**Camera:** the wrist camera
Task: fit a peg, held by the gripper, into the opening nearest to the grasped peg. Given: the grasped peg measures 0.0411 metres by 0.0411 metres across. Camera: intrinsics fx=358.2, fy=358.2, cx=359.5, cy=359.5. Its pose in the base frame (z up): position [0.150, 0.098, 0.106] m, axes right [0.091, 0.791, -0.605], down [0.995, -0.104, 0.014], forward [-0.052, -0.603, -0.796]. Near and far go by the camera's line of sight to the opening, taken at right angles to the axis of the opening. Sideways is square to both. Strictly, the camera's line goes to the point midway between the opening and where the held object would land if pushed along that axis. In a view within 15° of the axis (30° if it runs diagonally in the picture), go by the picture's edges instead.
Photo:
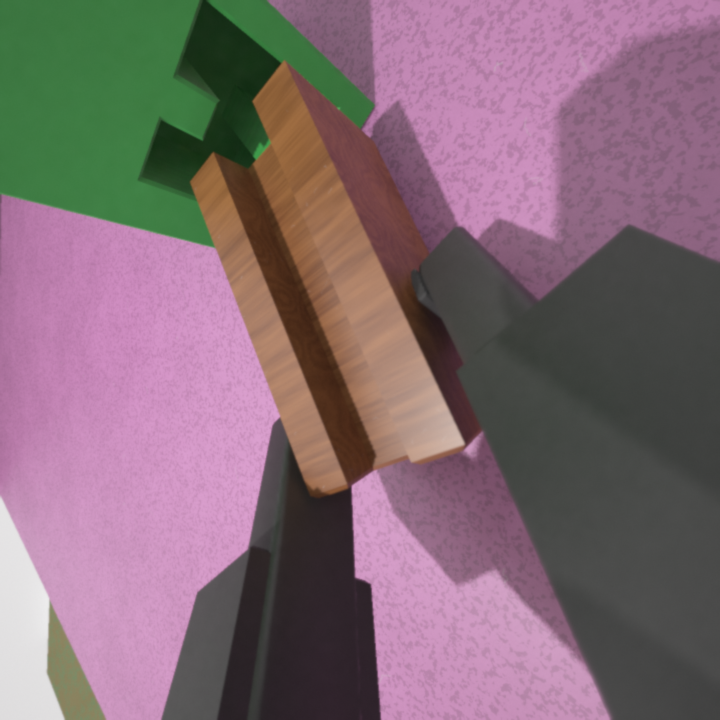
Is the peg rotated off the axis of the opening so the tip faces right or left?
Right
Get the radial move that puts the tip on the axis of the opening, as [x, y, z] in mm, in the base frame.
[2.9, -4.1, 5.3]
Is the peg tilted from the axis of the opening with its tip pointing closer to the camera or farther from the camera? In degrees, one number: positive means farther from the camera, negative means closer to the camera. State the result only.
-11
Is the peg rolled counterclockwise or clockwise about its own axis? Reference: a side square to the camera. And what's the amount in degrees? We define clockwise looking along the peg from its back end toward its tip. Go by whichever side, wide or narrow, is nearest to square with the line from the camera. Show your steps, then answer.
Across its tip, its midline runs from (248, 198) to (332, 107)
Square to the camera, that would run from (229, 184) to (344, 129)
So it's rolled about 28° counterclockwise
Answer: Counterclockwise, 28 deg
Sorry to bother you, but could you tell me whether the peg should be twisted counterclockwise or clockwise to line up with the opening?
Counterclockwise
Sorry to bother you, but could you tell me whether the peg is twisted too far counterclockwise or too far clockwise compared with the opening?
Clockwise
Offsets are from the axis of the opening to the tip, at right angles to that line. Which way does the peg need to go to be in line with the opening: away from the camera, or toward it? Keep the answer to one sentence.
It needs to go toward the camera.
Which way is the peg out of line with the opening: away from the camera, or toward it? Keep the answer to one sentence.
It is out of line away from the camera.
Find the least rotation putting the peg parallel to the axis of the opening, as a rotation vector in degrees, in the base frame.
[3, -4, 17]
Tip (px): (286, 157)
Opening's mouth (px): (246, 141)
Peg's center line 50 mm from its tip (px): (350, 301)
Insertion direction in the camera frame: [-0.53, -0.75, 0.39]
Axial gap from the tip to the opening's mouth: 13.4 mm
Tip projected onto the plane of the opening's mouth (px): (267, 134)
